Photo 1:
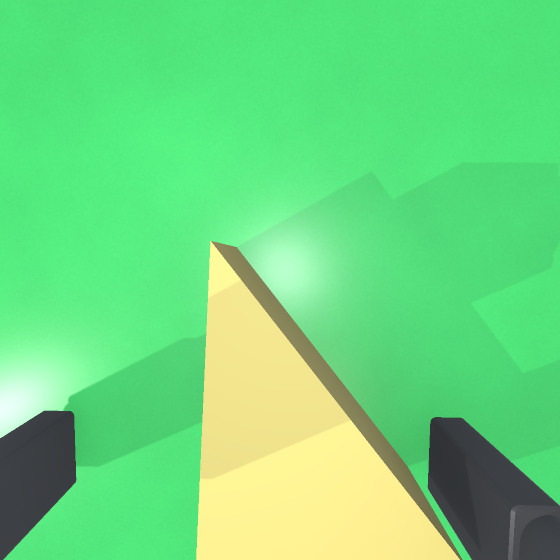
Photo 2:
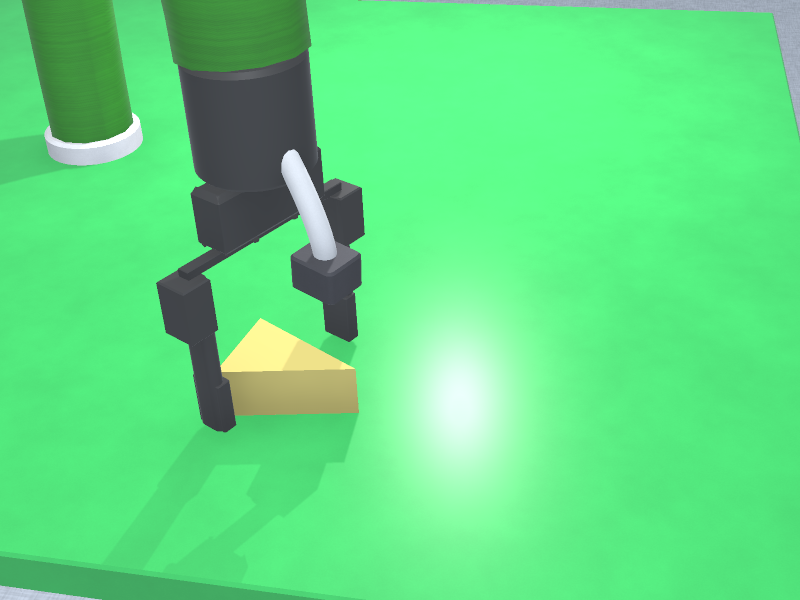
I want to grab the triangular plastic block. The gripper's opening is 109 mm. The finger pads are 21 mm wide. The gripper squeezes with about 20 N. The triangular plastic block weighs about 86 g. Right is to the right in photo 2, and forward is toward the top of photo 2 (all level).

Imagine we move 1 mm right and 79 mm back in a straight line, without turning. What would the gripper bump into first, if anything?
The triangular plastic block
